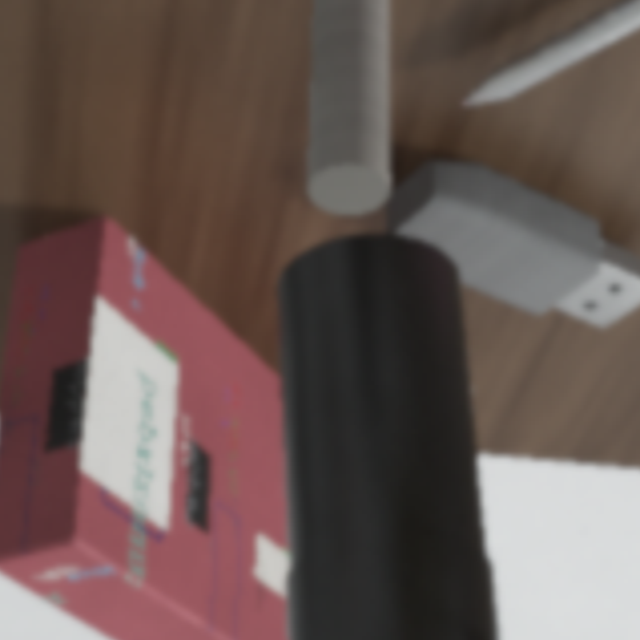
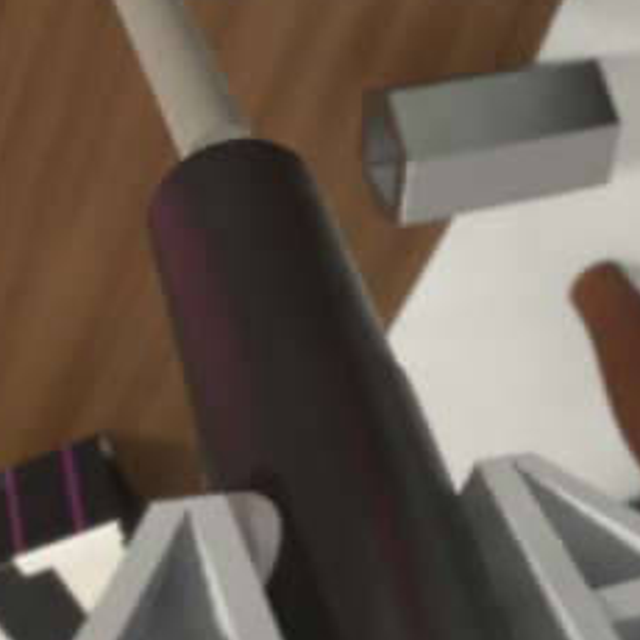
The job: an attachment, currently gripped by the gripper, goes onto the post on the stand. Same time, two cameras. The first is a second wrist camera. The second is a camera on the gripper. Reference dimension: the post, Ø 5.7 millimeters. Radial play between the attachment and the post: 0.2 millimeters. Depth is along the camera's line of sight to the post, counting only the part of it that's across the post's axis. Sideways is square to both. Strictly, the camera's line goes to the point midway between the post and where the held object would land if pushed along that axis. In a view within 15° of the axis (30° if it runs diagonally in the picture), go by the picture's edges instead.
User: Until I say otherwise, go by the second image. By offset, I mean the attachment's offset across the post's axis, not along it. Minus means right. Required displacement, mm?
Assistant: -0.9 mm
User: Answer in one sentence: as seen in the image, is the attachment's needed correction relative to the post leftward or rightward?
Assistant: Its needed correction is rightward.
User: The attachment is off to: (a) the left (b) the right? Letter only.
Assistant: a
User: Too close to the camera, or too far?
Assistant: Too close.
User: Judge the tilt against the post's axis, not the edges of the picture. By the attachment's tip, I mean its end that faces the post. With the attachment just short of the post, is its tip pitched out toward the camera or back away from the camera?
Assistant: Back away from the camera
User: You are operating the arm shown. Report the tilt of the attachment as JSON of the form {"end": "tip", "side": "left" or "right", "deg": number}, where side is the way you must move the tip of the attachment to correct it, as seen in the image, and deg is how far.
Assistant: {"end": "tip", "side": "left", "deg": 2}
